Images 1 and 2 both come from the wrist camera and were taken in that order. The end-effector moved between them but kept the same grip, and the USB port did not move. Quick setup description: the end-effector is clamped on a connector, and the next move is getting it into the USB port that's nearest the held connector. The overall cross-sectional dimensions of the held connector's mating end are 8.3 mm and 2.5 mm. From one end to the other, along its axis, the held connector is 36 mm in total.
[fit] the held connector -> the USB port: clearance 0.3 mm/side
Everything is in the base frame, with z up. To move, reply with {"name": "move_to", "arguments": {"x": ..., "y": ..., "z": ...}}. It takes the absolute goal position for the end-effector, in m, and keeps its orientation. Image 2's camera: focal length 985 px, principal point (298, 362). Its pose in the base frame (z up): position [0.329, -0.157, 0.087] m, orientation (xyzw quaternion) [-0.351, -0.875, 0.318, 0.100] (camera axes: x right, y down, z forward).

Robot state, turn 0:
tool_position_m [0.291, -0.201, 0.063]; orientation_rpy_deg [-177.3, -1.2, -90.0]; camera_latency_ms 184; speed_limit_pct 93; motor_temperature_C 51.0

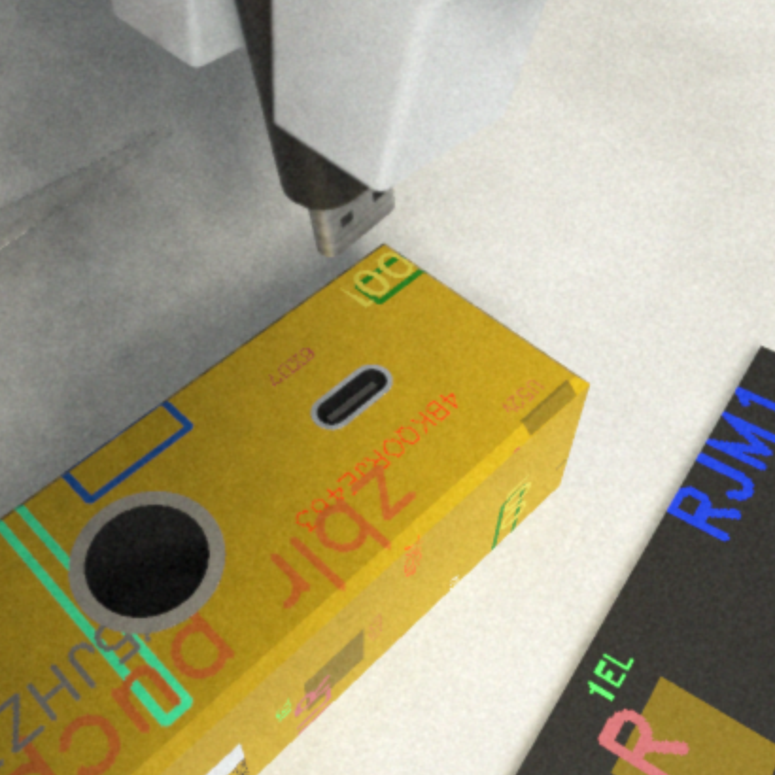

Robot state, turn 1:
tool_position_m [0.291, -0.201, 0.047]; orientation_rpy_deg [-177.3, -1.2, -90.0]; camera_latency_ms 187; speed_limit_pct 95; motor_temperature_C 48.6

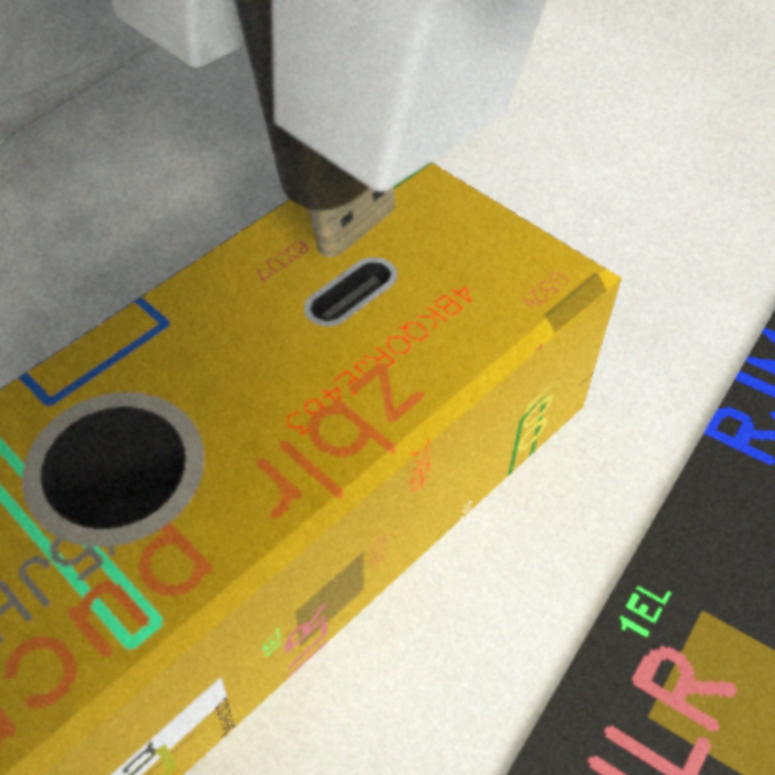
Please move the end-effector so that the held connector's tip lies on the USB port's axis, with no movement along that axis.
{"name": "move_to", "arguments": {"x": 0.291, "y": -0.202, "z": 0.047}}
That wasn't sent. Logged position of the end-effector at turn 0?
[0.291, -0.201, 0.063]
